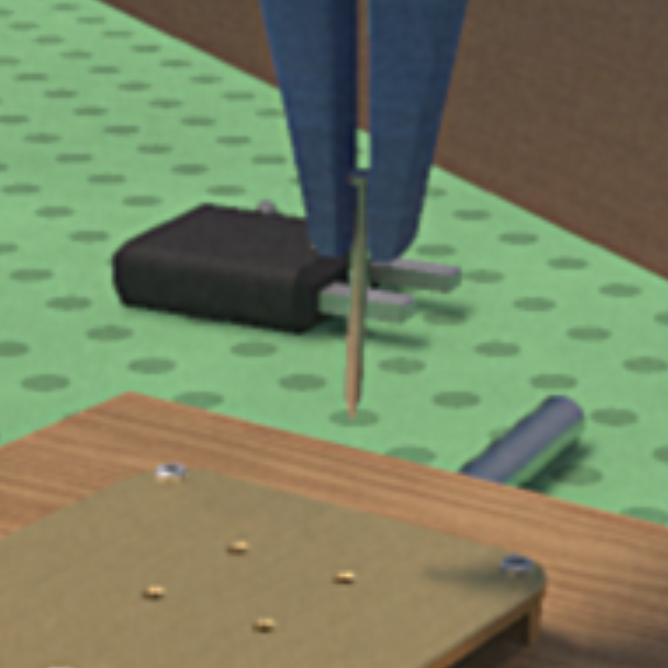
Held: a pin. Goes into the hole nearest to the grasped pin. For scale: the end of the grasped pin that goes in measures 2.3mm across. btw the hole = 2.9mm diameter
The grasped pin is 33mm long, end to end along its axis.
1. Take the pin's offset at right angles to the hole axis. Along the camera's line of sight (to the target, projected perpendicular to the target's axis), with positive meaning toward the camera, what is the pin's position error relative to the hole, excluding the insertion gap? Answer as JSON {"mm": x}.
{"mm": -2.3}
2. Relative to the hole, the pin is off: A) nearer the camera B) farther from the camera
B
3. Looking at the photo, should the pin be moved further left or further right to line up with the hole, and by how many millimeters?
Further left, 1.1 mm
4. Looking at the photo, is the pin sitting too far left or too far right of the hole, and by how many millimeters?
Too far right, 1.1 mm
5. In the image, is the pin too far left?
No
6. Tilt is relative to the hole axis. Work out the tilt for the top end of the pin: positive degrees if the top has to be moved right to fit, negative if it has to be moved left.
-3°
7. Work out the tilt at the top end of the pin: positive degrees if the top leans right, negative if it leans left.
+3°
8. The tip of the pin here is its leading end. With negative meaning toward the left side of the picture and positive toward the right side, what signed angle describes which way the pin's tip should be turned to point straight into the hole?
+3°
